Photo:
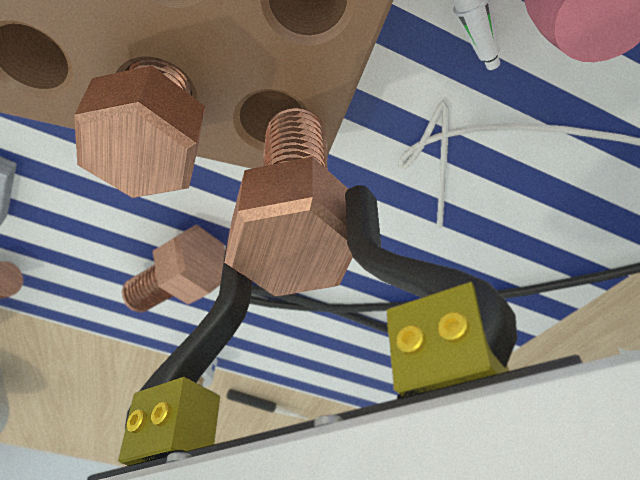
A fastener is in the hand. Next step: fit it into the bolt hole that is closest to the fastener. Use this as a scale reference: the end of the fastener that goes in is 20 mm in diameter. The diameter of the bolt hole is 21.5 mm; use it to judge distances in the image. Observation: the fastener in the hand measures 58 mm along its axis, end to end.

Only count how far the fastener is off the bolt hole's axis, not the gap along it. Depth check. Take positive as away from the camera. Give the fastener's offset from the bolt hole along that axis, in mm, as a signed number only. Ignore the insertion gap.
+2.5
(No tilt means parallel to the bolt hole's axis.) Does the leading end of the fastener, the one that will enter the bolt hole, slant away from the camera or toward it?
away
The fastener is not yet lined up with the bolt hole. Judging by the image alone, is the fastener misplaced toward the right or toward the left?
Toward the right
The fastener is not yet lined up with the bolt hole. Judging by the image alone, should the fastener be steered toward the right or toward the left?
Toward the left
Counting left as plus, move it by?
8.1 mm
